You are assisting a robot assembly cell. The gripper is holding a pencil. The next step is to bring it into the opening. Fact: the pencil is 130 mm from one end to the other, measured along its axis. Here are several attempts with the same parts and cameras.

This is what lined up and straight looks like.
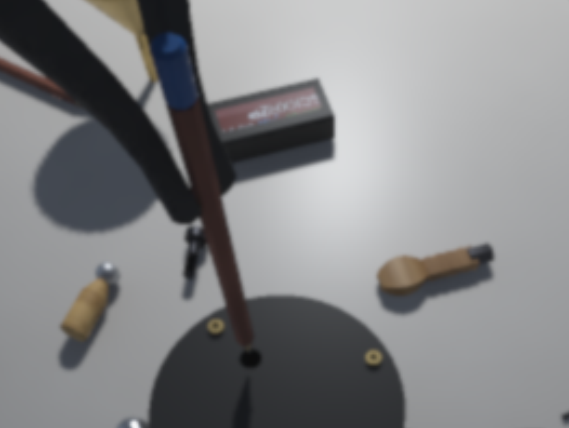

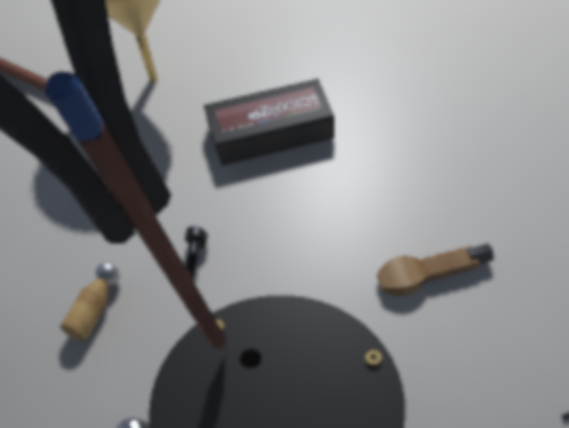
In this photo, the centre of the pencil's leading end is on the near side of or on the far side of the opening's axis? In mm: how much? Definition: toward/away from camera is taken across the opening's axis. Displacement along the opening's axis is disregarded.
Far side, 5.7 mm

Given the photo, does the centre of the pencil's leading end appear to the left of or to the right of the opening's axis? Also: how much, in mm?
Left, 9.6 mm

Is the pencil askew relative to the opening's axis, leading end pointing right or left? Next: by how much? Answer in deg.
Right, 6°
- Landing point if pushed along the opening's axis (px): (225, 353)
